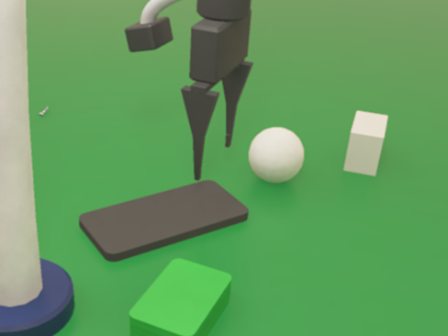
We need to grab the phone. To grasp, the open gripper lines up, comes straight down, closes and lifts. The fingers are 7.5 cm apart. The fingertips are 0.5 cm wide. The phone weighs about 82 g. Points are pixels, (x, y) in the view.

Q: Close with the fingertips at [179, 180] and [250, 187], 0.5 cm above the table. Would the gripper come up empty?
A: Yes
